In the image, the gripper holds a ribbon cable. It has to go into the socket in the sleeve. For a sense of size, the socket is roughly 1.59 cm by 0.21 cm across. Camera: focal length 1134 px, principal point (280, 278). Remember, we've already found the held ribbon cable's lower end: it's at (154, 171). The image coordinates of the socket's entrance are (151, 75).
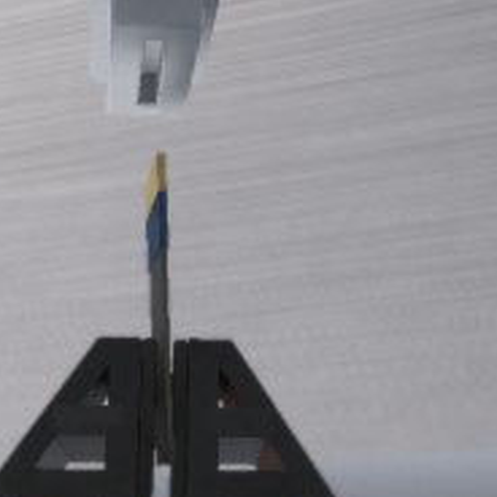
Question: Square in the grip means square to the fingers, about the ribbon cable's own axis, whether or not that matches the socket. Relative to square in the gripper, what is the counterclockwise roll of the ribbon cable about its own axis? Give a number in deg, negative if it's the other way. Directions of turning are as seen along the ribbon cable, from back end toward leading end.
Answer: -6
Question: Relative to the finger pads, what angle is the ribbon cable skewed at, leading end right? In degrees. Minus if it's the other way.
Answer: -3
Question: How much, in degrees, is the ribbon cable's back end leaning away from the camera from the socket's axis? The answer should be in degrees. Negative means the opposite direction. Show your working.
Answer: If it were straight, the ribbon cable would be seen about 70° from end-on
It's seen about 75° from end-on
Its back end leans 75 - 70 = 5° away from the camera, so its leading end points towards the camera
Final answer: 5
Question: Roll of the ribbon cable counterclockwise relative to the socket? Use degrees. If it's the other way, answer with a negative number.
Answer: -2
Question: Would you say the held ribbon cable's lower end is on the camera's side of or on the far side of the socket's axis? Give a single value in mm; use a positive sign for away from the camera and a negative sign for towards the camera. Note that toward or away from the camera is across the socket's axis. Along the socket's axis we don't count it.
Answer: 5.3
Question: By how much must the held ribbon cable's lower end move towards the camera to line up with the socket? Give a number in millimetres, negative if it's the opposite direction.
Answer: 5.3
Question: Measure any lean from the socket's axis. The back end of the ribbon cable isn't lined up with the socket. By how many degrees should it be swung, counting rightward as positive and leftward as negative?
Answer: -2°
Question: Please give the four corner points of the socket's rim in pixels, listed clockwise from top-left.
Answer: (145, 41), (166, 42), (156, 105), (137, 104)
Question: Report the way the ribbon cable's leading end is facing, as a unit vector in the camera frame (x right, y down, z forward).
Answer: [-0.05, -0.99, 0.16]
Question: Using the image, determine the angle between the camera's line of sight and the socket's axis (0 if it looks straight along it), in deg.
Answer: 65°
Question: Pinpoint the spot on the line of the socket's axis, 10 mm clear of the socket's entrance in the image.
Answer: (151, 162)
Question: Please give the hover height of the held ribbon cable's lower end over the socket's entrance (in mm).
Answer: 9.0 mm
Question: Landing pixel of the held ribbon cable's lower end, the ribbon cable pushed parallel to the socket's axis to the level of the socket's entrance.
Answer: (154, 95)
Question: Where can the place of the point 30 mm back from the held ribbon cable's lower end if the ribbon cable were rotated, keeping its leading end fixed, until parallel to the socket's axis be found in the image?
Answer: (154, 444)
